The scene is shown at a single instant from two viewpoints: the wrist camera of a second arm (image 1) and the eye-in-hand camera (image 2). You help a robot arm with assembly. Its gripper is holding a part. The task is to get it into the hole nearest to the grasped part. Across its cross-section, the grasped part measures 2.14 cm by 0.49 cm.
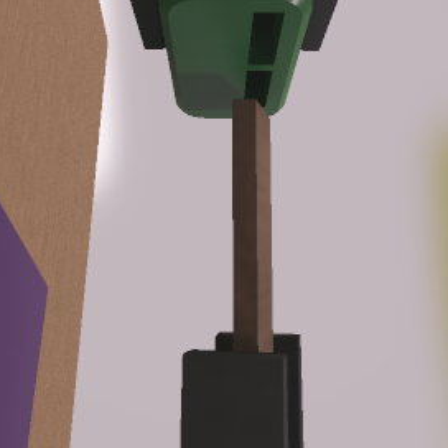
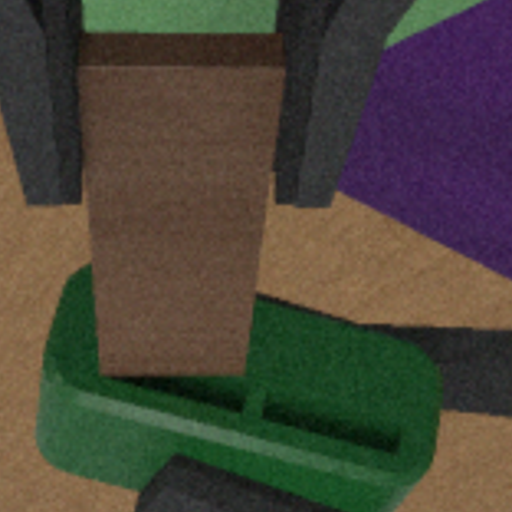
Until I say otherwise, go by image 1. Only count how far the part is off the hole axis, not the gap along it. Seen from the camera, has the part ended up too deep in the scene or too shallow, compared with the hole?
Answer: Too deep
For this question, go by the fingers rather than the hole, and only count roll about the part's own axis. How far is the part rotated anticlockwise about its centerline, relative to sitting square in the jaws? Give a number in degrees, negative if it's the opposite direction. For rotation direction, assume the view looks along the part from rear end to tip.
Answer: 0
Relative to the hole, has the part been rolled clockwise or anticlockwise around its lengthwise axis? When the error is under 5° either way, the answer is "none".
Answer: Anticlockwise
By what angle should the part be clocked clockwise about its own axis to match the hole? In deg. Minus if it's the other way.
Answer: 13
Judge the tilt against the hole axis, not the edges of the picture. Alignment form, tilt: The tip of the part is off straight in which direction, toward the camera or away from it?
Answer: The tip is off straight by 7° toward the camera.
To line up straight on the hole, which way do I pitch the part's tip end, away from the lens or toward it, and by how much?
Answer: Away from the lens, 7°
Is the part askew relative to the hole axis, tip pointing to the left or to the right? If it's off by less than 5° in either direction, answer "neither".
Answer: neither
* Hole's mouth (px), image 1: (256, 90)
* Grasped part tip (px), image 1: (252, 109)
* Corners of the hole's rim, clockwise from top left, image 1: (246, 70), (272, 70), (265, 107), (243, 107)
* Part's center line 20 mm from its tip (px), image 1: (253, 199)
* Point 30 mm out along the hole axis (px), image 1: (257, 224)
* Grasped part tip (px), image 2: (172, 360)
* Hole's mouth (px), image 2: (177, 380)
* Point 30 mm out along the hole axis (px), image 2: (210, 278)
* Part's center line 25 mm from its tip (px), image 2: (174, 269)
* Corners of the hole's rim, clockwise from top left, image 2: (112, 347), (249, 384), (242, 414), (104, 377)
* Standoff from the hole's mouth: 4 mm
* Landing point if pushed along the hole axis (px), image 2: (168, 373)
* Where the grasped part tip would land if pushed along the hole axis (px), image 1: (252, 92)
